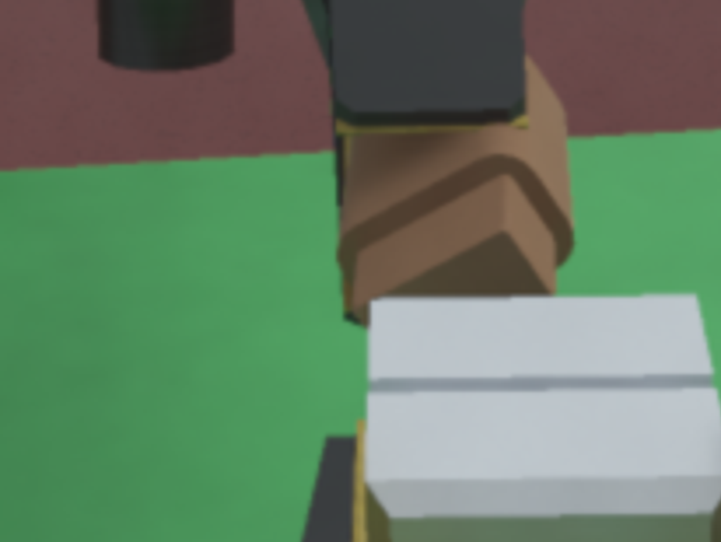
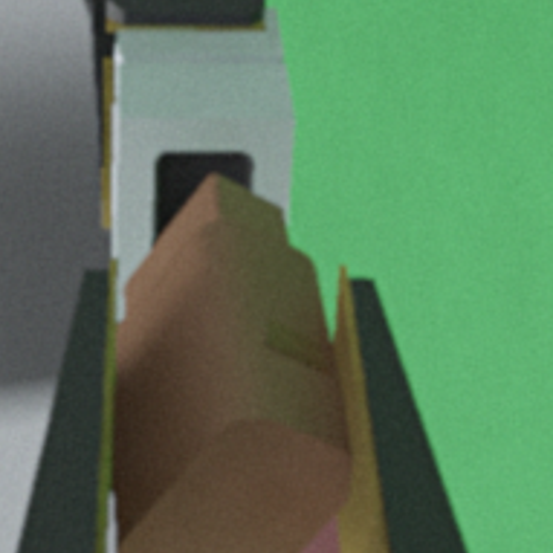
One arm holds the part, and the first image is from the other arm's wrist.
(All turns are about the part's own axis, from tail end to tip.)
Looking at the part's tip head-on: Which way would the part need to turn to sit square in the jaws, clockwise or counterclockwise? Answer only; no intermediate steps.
Clockwise
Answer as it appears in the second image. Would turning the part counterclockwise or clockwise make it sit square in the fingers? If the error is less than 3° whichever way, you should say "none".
Counterclockwise
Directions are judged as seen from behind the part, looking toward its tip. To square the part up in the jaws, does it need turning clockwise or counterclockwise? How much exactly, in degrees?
Counterclockwise, 32°
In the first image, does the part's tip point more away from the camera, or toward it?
Toward
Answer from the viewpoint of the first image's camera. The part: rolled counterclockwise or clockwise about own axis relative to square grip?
Counterclockwise
